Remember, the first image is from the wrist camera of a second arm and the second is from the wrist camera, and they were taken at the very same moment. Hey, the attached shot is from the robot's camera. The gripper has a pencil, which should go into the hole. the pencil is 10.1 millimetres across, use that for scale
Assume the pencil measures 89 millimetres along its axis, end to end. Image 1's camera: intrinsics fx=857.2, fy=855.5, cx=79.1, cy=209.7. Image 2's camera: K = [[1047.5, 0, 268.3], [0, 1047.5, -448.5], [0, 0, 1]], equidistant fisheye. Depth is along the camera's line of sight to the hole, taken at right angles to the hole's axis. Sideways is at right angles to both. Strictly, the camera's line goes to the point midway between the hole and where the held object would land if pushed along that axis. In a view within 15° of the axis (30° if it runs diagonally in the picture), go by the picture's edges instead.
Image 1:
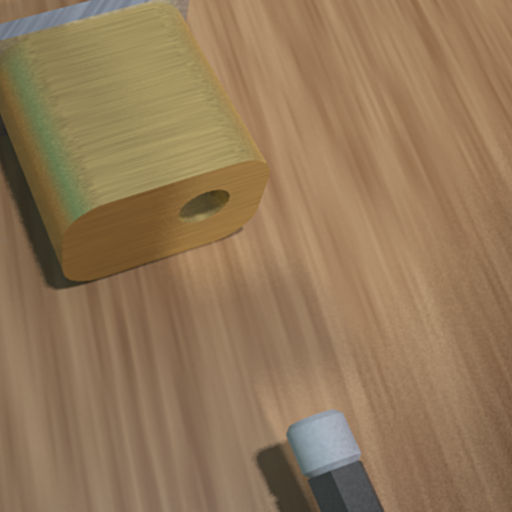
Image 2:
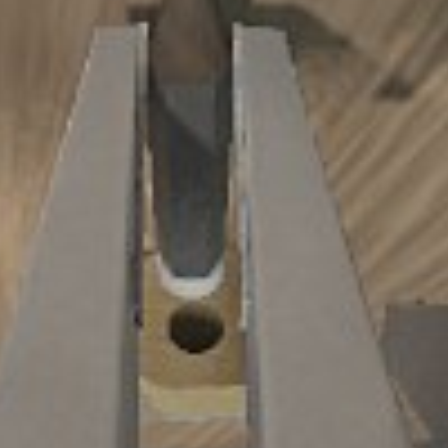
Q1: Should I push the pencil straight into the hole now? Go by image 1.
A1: Not yet. Tilt the pencil's rear end 4 deg right and 5 deg toward the camera, pivoting on its leading end. Then push it straight in.
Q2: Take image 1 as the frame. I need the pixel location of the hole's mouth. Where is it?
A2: (203, 206)
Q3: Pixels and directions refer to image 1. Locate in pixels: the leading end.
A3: (311, 418)
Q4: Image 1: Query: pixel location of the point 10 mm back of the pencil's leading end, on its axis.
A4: (337, 476)
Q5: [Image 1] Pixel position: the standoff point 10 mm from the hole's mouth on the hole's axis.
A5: (225, 249)
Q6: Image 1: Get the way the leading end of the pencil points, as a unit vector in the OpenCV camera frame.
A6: [-0.32, -0.86, 0.39]
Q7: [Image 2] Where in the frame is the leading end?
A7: (190, 271)
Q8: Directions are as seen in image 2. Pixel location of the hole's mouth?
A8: (195, 328)
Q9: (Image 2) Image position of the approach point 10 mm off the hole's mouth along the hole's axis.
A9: (194, 317)
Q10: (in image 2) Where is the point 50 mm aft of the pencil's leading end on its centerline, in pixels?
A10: (190, 122)
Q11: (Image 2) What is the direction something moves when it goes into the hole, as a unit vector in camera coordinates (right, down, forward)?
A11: [-0.04, 0.82, 0.58]
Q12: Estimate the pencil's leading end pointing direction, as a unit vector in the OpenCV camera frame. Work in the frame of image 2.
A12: [-0.05, 0.87, 0.48]
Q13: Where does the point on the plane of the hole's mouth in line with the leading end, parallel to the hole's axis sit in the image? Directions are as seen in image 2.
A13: (196, 327)
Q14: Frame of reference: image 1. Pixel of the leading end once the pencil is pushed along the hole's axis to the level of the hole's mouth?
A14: (203, 207)
